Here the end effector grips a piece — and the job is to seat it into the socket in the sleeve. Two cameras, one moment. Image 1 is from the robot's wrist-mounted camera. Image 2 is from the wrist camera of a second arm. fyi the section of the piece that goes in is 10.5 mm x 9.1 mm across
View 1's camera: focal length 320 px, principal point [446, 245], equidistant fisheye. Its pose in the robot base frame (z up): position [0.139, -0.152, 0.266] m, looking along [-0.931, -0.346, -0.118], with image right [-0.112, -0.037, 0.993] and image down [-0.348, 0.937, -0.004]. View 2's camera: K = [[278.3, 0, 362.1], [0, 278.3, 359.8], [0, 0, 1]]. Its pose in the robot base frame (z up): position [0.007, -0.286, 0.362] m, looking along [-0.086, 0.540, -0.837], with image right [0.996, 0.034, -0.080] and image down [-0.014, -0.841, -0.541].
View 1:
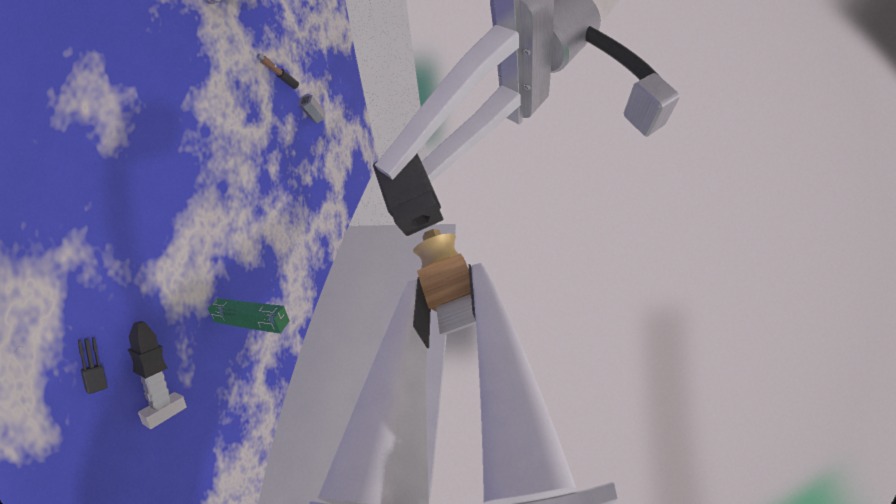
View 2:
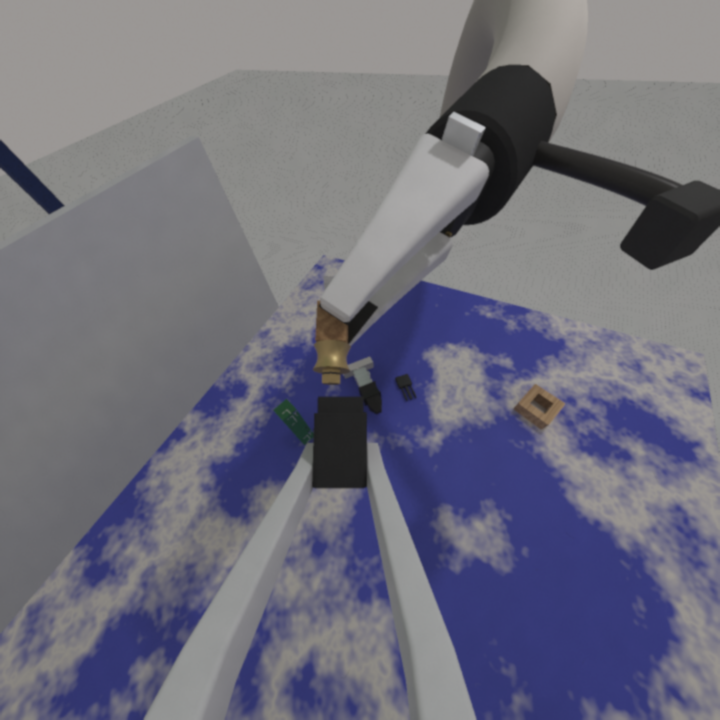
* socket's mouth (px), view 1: [420, 221]
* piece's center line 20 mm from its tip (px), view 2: [332, 346]
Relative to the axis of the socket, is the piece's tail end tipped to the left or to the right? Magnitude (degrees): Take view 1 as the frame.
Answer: 3° left
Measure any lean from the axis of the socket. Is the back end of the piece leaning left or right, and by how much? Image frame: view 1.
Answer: Left, 3°
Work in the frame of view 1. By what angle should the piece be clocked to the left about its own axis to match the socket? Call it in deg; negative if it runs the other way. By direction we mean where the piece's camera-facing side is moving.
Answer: -1
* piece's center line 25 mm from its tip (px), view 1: [444, 274]
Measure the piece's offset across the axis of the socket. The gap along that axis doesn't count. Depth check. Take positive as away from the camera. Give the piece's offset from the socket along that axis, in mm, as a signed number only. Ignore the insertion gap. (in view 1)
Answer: +5
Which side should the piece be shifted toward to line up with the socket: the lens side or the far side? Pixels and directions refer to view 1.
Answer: the lens side
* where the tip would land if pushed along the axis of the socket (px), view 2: [330, 397]
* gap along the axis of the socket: 7 mm
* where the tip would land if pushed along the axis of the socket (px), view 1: [426, 223]
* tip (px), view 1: [430, 233]
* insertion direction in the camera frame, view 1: [-0.36, -0.86, 0.36]
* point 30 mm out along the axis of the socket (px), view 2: [342, 341]
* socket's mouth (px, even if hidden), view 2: [342, 397]
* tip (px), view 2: [331, 383]
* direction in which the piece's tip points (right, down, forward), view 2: [-0.01, 0.98, -0.21]
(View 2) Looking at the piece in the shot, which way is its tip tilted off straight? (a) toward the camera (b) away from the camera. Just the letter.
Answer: a
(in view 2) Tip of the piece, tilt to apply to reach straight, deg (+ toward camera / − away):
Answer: -3°
